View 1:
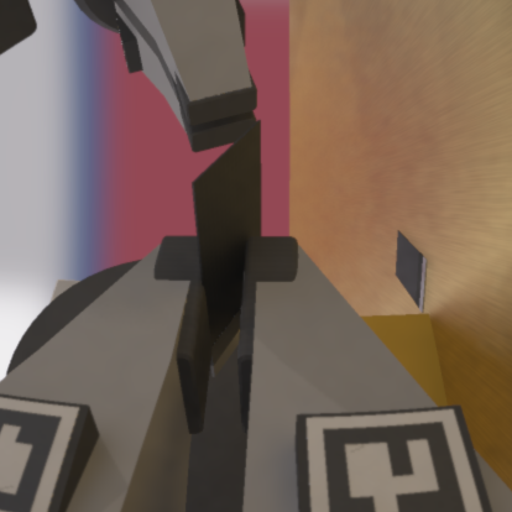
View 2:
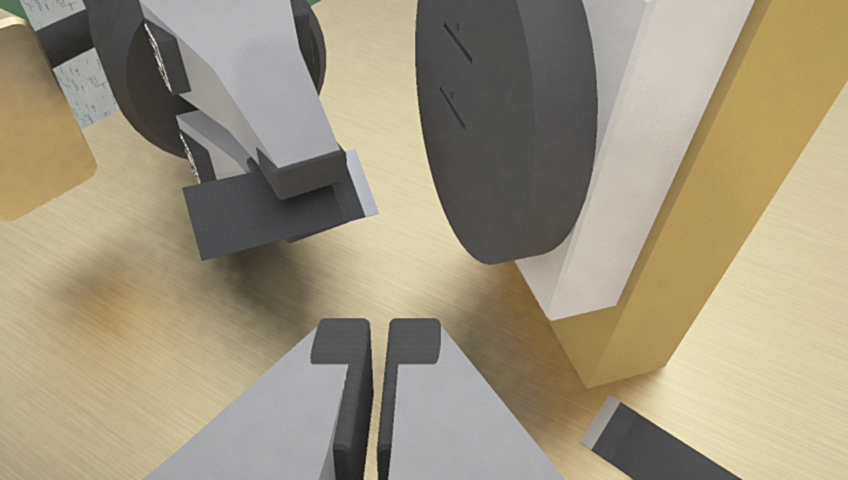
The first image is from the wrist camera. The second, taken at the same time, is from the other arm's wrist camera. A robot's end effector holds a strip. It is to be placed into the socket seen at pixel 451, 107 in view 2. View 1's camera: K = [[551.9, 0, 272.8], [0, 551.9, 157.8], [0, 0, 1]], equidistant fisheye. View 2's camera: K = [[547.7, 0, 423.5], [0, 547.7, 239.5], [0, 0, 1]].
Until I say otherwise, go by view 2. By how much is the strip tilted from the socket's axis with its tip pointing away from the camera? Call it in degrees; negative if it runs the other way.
5
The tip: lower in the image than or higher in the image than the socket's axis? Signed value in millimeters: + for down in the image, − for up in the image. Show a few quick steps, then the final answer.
Tip at (367, 180), socket at (451, 107)
Gap along the axis ≈ 25.6 mm
Pushed straight in, it lands at (451, 167)
Its miss has a component of 59.6 px down in the image
Scale that way ≈ 3.53 px/mm
Offset = 59.6 / 3.53 = 16.9 mm
Answer: 16.9
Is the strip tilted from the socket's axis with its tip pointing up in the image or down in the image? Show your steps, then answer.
Tip at (367, 180)
30 mm back along its center line: (261, 206)
If it were straight, that would be at (259, 197)
The difference has a component of 8.4 px down in the image
At about 3.72 px/mm, that's 8.4 / 3.72 = 2.3 mm
Its rear end leans asin(2.3 / 30) = 4° that way, so its tip points up in the image
Answer: up
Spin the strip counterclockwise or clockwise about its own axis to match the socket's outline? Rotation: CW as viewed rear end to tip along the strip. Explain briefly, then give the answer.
Across its tip, its midline runs from (355, 149) to (378, 212)
Matched to the socket, that would run from (355, 160) to (379, 202)
So it's rolled about 26° clockwise
Answer: counterclockwise
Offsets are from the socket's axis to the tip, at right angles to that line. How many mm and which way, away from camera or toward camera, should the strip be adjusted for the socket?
6.4 mm toward the camera.
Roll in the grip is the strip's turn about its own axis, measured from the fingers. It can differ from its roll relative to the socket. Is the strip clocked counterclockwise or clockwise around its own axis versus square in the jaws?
clockwise
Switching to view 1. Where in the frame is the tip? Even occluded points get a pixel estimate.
(238, 341)
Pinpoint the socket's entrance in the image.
(172, 407)
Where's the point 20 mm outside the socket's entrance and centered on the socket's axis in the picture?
(159, 370)
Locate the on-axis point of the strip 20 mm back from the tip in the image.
(235, 275)
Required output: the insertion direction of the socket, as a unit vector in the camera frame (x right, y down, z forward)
[0.00, 0.77, 0.64]
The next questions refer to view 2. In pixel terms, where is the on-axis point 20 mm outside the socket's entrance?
(381, 116)
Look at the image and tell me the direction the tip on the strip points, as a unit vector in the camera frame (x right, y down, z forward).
[0.91, -0.27, 0.31]
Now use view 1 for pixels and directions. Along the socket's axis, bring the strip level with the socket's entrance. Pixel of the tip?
(243, 393)
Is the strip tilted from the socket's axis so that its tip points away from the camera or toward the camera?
toward
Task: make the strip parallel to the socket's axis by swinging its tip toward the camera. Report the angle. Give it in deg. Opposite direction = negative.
-7
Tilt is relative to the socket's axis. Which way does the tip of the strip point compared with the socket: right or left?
Left
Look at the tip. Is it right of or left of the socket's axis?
right
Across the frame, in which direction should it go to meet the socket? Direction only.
left
